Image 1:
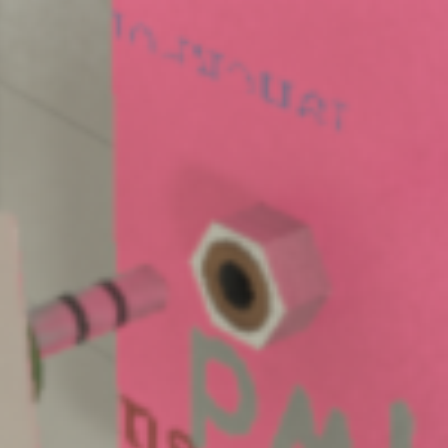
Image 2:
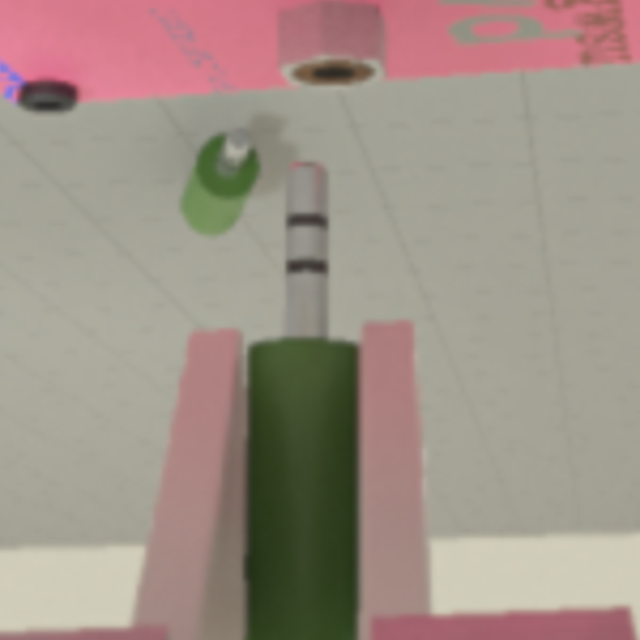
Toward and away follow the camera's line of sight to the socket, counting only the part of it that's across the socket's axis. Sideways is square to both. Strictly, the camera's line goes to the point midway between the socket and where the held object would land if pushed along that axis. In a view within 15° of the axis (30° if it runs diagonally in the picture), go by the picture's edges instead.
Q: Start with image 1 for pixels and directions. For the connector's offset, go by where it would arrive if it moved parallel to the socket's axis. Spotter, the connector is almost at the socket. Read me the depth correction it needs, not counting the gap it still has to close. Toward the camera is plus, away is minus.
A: -1.2 mm

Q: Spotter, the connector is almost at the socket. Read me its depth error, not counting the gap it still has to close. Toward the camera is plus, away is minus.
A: +1.2 mm

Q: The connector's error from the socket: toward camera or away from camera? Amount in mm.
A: Toward camera, 1.2 mm.

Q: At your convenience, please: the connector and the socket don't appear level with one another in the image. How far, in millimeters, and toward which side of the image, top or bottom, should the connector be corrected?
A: Toward the bottom, 2.2 mm
